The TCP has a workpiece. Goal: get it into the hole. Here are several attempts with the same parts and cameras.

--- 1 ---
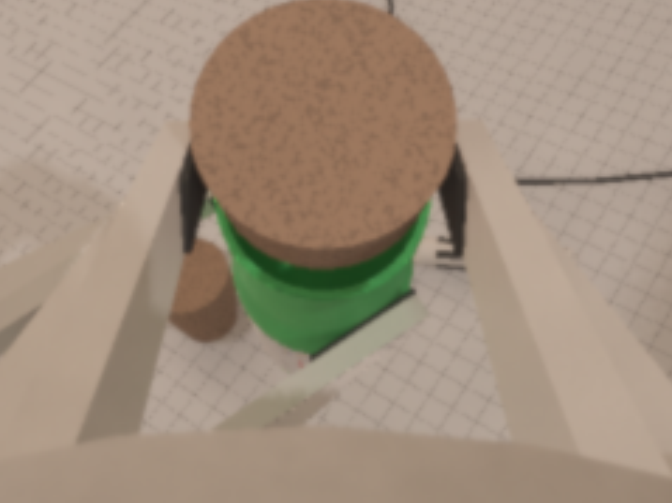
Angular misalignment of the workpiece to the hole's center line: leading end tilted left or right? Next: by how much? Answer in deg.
0°
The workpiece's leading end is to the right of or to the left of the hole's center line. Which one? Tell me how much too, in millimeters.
0.0 mm
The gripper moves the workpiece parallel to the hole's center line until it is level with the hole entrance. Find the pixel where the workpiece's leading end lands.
(321, 191)

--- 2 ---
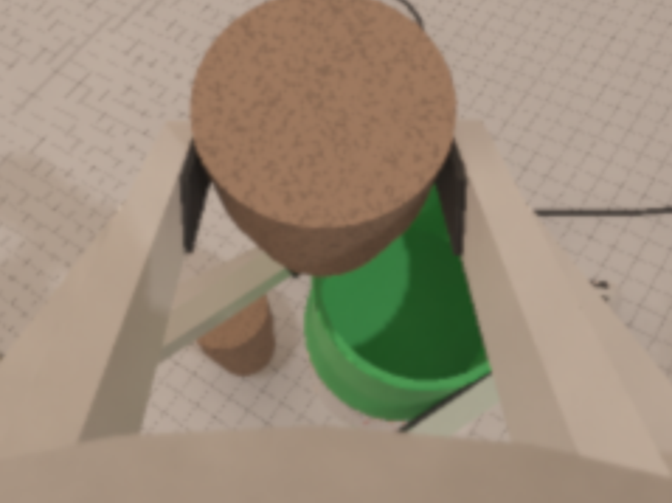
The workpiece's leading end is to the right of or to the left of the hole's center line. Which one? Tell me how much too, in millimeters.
Left, 14.9 mm
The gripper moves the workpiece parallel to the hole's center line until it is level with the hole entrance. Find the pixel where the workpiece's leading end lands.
(321, 206)

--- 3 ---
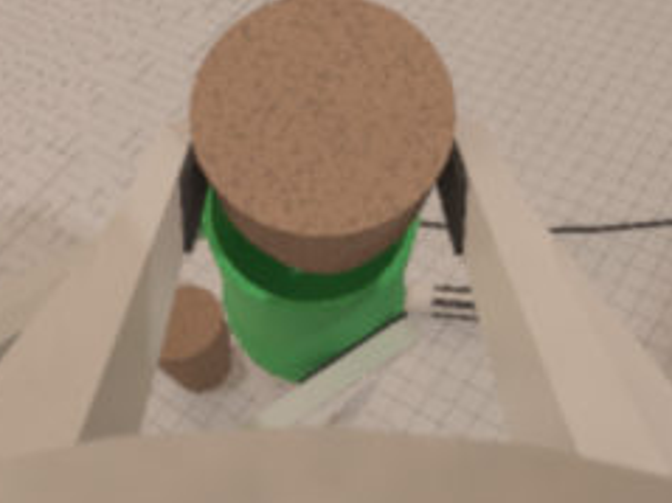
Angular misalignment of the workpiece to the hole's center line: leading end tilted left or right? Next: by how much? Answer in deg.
0°
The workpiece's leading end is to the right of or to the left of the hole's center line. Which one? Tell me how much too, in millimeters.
Right, 2.0 mm
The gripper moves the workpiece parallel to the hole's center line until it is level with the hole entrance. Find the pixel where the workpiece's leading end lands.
(323, 197)
